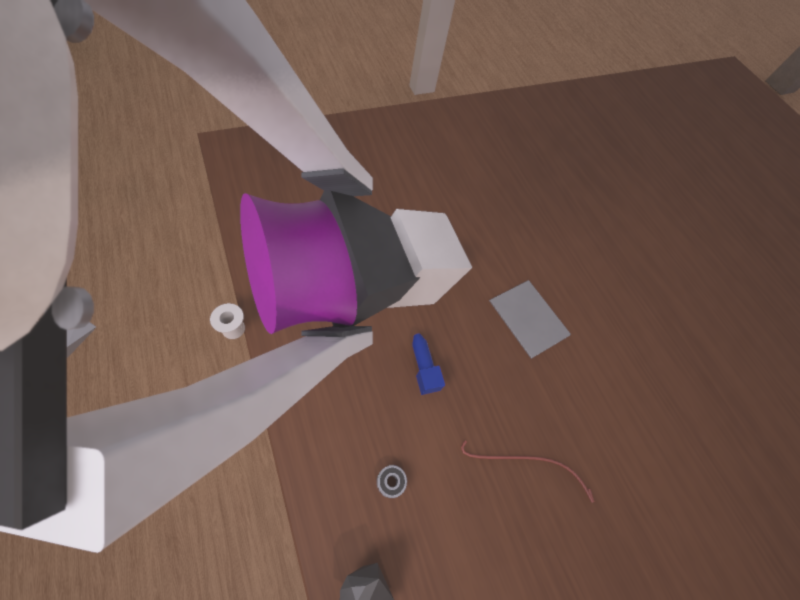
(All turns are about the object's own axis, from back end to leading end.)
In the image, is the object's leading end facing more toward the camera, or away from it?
away
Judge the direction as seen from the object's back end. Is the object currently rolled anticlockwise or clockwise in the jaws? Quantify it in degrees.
30.9° anticlockwise
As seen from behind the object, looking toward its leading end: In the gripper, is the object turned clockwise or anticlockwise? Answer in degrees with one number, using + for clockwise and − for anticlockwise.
-30.9
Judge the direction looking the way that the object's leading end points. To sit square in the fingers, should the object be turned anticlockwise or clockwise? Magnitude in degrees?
30.9° clockwise
